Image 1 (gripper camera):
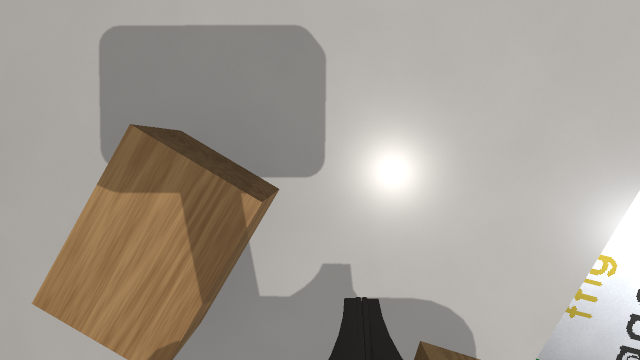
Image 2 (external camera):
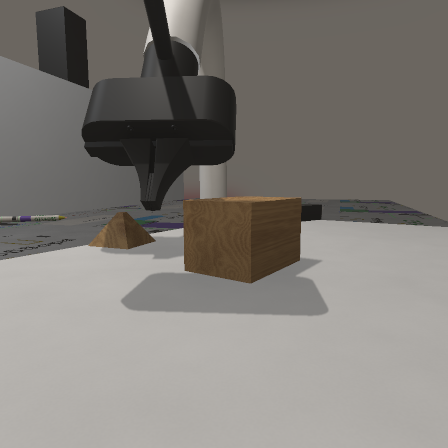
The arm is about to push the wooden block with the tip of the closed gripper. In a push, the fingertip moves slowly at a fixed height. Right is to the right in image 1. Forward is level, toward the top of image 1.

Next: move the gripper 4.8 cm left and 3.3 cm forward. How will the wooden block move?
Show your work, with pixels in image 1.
The push goes from (360, 310) to (221, 215).
In image 1, it goes mostly left.
The center of mass is at (171, 239). Projected to the push's height, it's at (153, 248).
The push's line passes above the center of mass.
Pushing left, above the center of mass, turns it counterclockwise.
Answer: It slides, and turns counterclockwise by about 20° (seen from above).
